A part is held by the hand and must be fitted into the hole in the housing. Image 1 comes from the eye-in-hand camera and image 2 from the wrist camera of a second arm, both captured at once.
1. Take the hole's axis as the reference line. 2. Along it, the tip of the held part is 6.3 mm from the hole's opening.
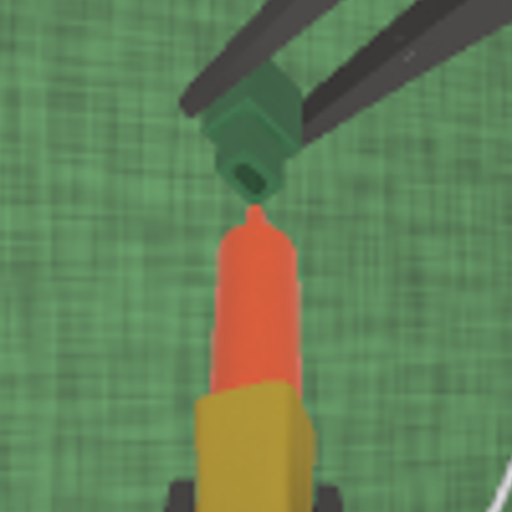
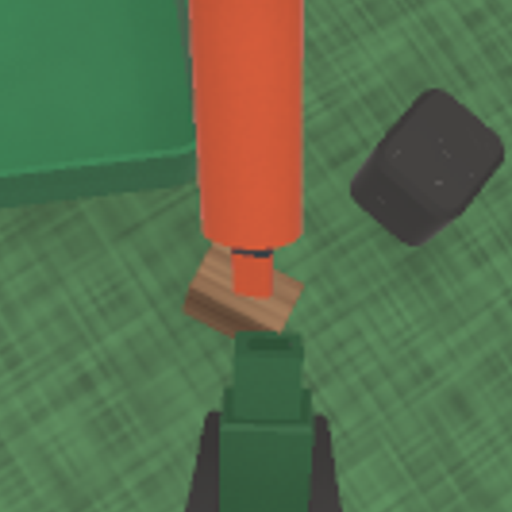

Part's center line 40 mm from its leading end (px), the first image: (254, 484)
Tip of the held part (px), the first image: (258, 218)
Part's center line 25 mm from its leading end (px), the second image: (246, 54)
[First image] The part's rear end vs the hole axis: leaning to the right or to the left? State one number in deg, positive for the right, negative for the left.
1
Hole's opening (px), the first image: (249, 178)
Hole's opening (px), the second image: (269, 344)
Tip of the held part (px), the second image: (253, 292)
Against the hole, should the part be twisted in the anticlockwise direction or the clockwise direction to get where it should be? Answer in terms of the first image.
anticlockwise
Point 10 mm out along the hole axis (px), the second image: (271, 261)
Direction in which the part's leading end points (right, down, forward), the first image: [0.04, -0.70, 0.71]
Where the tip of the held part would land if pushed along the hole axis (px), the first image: (259, 188)
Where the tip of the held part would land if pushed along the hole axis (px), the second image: (252, 344)
